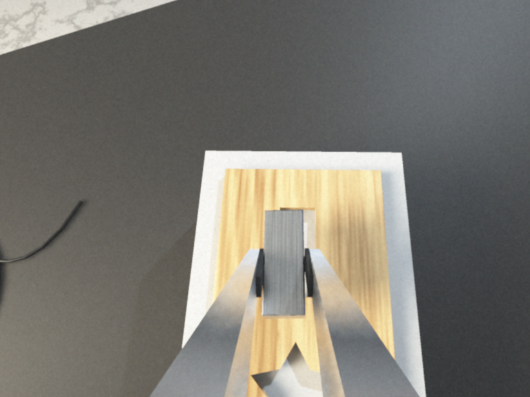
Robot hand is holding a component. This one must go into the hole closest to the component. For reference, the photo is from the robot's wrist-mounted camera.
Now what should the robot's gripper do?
Swing the component's rear end 2° to the right and 3° toward the bottom of the picture, pivoting on its lower end. Shift the component 6 mm to the right and 13 mm toward the top of the picture. Then push it straight in.
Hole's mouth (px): (297,250)
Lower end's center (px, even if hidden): (286,268)
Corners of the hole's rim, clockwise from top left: (279,207), (315,207), (315,297), (276,296)
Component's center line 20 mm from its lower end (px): (283,259)
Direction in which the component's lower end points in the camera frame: [0.06, 0.36, 0.93]
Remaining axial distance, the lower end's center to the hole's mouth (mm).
Can't tell exactly from nearly end-on: roughly 7 to 26 mm. A side view would settle it.
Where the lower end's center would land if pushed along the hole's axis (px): (287,272)
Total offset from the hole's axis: 15 mm
